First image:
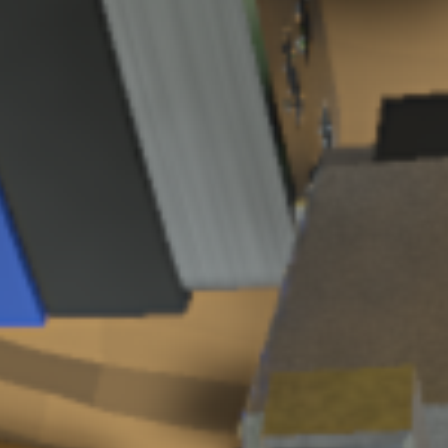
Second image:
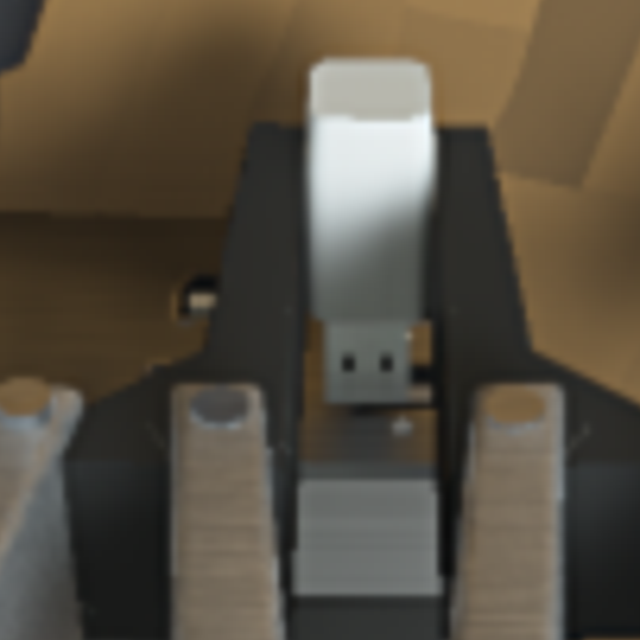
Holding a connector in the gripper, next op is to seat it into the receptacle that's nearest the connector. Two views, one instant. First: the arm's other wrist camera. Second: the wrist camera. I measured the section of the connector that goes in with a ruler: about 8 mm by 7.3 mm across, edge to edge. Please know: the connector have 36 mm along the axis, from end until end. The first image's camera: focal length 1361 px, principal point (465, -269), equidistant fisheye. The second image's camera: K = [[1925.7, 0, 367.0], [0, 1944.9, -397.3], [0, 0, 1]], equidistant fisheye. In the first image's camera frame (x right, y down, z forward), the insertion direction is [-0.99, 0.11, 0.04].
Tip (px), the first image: (323, 179)
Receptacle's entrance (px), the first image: (317, 195)
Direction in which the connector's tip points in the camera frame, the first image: [-0.99, 0.10, 0.04]
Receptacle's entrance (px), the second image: (402, 386)
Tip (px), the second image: (367, 381)
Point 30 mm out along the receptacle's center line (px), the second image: (406, 148)
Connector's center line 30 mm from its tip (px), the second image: (369, 140)
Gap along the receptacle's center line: 1.6 mm
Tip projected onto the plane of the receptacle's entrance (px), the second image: (367, 393)
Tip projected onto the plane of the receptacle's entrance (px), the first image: (311, 179)

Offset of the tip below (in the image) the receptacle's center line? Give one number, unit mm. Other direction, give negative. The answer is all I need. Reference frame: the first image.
-2.2

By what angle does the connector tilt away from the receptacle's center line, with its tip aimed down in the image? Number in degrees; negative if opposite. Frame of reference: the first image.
0

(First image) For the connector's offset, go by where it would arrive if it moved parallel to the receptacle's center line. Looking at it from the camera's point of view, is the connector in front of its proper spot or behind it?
front

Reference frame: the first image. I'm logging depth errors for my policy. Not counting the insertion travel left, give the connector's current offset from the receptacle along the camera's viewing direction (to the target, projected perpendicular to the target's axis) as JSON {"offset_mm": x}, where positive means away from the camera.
{"offset_mm": -3.0}
